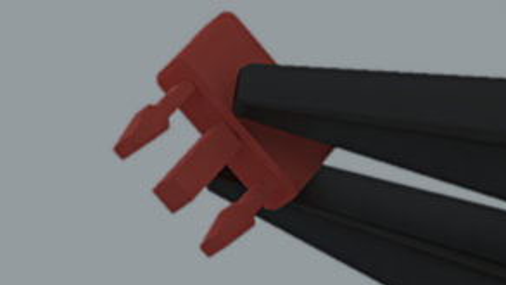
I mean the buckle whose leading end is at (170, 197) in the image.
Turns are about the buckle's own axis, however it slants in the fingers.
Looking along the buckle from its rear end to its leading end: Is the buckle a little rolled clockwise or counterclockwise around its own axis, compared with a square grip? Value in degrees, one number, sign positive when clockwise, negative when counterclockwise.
-22.9

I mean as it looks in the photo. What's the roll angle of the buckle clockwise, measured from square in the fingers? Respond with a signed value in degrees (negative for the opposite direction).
22.9

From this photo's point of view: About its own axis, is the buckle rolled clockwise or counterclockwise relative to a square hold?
clockwise
